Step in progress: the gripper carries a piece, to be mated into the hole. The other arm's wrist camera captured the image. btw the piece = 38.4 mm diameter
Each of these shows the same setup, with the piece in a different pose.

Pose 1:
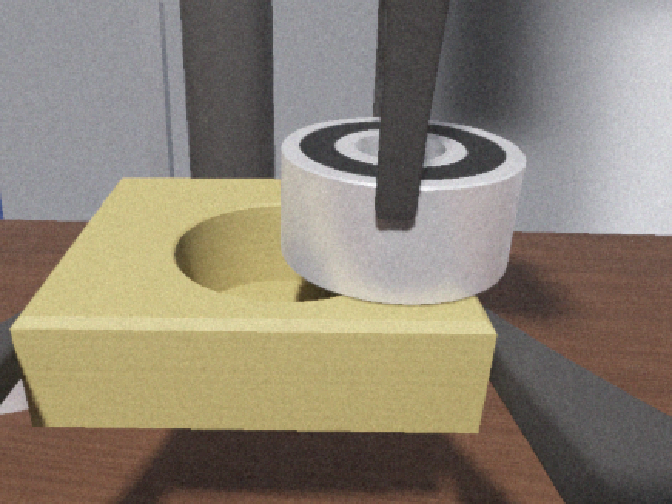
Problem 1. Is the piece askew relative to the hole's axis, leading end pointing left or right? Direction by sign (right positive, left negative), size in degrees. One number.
0

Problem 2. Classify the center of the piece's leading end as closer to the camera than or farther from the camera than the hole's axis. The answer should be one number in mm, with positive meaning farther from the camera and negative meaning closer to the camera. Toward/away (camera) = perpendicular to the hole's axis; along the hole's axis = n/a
-0.3

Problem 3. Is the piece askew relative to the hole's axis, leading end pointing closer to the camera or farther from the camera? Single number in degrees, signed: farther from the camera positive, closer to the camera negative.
0

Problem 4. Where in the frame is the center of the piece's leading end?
[390, 247]

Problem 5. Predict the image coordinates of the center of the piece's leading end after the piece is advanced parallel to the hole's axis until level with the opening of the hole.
[390, 250]

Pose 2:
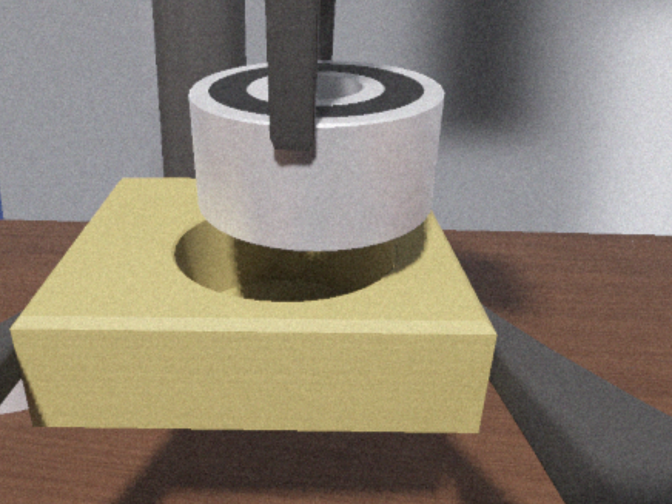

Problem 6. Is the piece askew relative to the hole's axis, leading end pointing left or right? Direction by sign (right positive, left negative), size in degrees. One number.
1

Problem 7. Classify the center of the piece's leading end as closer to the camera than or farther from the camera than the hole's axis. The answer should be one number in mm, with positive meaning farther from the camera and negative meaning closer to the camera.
-2.2

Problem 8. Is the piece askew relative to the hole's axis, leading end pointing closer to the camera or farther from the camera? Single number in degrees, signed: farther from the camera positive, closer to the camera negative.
3

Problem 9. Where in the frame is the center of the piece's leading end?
[314, 195]

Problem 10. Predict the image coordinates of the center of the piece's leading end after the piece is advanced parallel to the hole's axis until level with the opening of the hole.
[312, 250]

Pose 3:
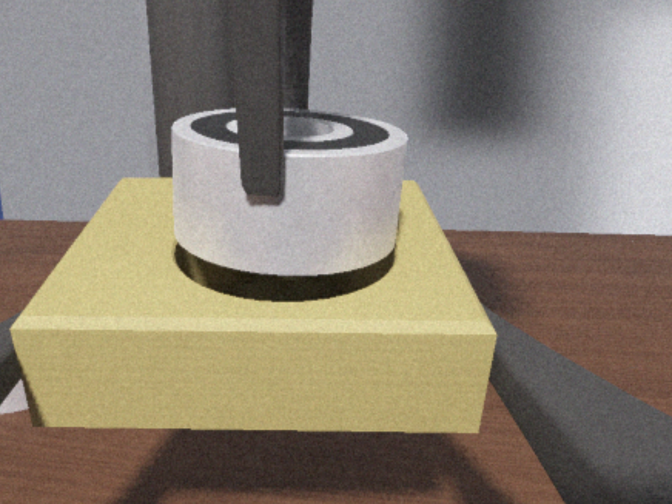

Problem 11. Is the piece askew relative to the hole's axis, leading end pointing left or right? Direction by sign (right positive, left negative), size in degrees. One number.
-2

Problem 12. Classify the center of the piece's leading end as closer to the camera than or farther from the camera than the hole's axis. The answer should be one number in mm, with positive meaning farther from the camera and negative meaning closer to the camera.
0.1

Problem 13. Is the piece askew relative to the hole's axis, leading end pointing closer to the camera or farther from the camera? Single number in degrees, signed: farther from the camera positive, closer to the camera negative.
-4

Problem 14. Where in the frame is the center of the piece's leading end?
[285, 230]

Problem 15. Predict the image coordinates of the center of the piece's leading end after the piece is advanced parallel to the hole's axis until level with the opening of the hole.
[284, 244]

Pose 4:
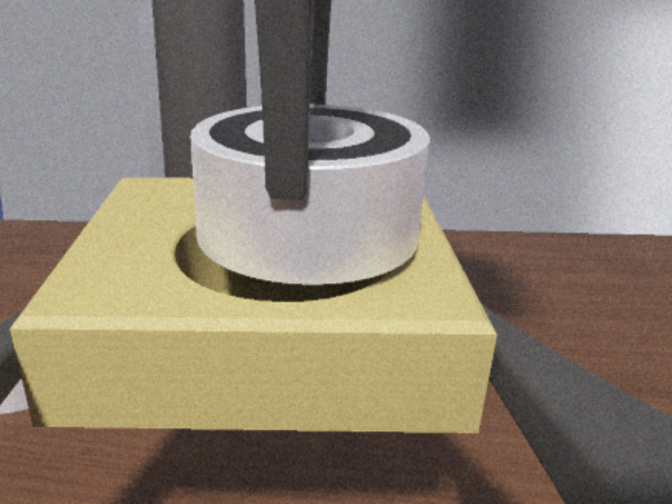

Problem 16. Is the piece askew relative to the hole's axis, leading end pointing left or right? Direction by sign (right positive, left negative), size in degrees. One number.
0

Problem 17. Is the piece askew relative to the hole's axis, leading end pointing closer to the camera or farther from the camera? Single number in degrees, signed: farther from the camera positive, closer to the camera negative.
0

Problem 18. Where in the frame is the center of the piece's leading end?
[306, 231]

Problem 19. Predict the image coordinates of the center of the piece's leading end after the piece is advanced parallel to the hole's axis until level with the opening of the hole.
[306, 244]

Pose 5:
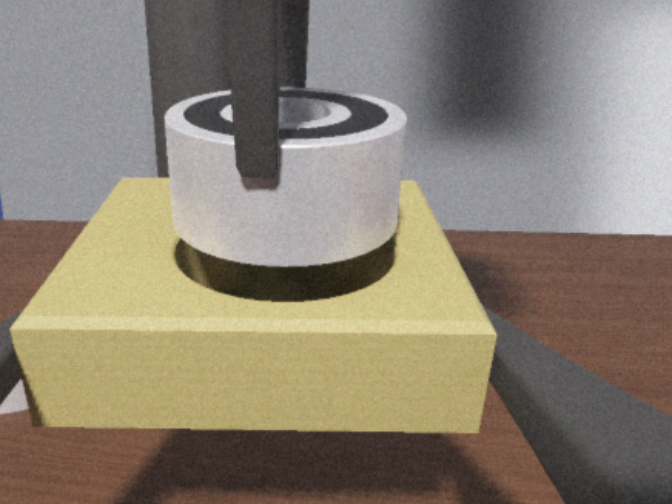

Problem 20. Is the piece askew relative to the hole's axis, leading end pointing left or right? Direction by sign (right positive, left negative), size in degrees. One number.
0

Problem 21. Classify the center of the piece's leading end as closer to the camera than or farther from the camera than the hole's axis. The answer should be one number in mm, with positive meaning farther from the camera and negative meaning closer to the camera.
0.0

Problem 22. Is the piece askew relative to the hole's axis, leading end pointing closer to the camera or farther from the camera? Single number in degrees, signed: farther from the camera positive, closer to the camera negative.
0

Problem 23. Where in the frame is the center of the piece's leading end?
[285, 215]

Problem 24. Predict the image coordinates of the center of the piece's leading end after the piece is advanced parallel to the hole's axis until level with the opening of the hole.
[284, 244]

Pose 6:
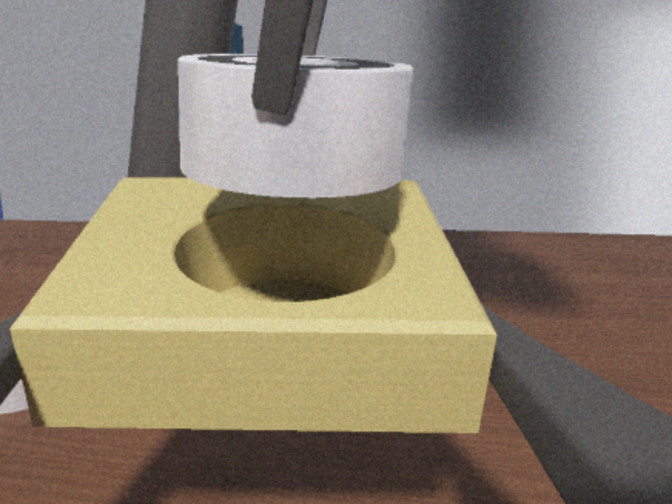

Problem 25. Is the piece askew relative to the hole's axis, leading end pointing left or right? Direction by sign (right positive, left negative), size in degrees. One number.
-2

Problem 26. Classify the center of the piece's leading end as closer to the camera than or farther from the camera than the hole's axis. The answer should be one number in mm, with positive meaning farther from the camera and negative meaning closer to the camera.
5.1

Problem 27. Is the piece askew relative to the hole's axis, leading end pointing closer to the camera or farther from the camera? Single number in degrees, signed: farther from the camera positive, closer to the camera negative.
-6

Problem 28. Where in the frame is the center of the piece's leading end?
[291, 168]

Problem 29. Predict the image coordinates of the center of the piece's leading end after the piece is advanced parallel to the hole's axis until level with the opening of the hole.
[290, 232]

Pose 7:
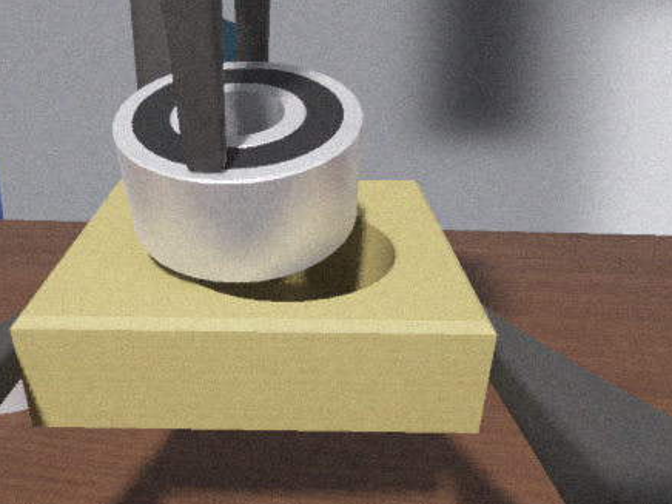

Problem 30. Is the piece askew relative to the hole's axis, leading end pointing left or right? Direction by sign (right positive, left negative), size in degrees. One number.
2

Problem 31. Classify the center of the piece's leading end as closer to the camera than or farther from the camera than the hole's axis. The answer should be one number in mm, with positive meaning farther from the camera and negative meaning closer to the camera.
0.9

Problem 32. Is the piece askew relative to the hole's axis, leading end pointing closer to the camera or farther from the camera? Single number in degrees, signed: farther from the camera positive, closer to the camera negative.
14

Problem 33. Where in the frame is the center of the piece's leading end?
[245, 206]

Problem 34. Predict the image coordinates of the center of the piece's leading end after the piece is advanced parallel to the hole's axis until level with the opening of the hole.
[246, 242]

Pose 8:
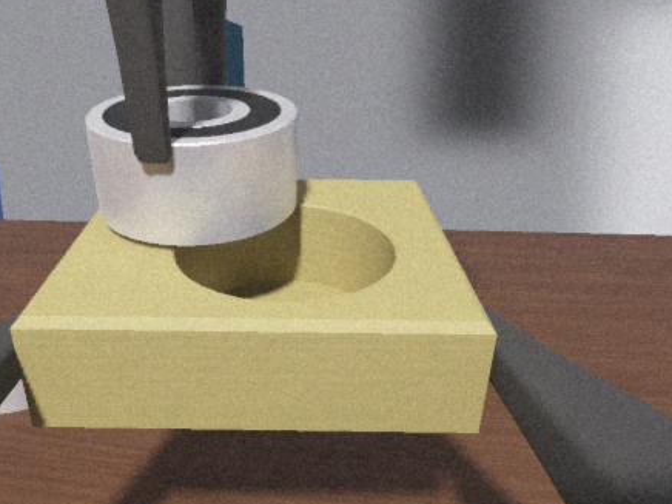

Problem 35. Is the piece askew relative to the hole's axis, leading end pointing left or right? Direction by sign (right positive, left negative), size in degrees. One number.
1

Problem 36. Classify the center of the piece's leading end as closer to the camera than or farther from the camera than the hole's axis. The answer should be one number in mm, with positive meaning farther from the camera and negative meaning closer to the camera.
16.5

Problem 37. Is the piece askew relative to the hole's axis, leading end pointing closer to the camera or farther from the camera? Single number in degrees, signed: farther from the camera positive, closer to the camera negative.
2

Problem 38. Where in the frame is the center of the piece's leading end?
[199, 200]

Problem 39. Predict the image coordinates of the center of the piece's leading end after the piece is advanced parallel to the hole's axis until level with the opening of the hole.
[200, 211]
